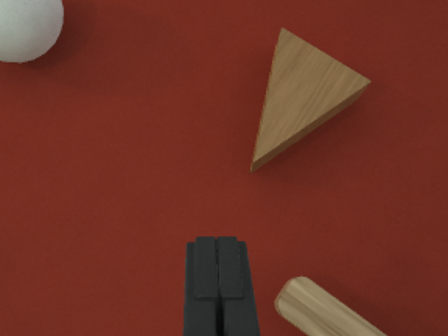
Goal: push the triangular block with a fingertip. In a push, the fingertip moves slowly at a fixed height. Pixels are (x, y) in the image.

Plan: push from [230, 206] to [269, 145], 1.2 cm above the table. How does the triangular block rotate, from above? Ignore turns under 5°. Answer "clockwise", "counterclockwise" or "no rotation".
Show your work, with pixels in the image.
In the image, it goes mostly up.
The center of mass is at [298, 98].
The push's line passes through the center of mass.
Pushing up, through the center of mass, slides it with almost no turn.
Answer: no rotation
